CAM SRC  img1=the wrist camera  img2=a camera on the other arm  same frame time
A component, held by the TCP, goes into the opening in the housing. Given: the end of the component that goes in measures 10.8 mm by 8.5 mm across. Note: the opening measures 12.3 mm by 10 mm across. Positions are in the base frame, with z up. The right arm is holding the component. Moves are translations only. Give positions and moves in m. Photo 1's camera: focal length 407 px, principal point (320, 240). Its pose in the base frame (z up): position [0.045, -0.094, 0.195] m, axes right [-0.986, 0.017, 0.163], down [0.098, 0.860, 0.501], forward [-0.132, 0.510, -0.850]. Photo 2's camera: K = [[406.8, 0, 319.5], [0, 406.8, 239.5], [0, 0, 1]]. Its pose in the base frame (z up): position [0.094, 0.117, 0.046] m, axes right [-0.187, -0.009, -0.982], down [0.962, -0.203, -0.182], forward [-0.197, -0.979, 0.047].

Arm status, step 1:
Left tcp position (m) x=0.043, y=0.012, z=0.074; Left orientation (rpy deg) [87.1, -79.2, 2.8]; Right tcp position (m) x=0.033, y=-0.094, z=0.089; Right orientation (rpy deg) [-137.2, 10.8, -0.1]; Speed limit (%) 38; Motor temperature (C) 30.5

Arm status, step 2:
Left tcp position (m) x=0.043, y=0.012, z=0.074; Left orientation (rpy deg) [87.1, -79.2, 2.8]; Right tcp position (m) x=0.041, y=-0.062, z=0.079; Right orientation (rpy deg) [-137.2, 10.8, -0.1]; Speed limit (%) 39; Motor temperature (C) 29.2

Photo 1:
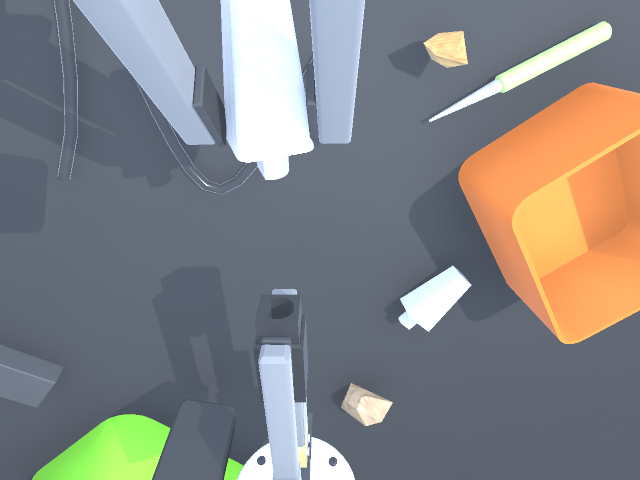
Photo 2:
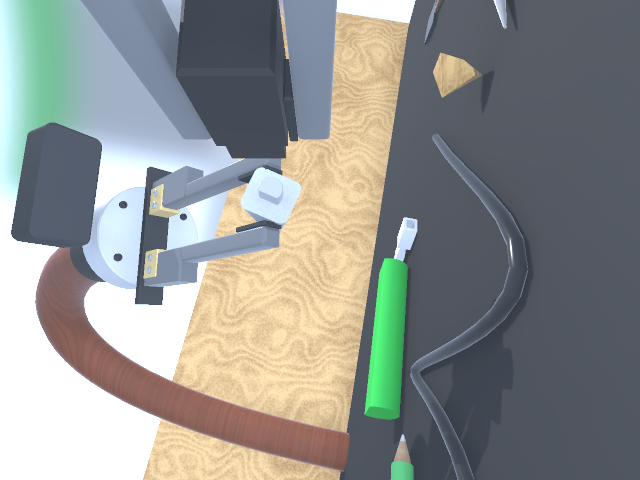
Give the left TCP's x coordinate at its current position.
0.043

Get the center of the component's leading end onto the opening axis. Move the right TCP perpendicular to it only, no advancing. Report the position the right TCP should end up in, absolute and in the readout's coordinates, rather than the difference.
x=0.042, y=-0.062, z=0.075

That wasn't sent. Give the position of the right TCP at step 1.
x=0.033, y=-0.094, z=0.089
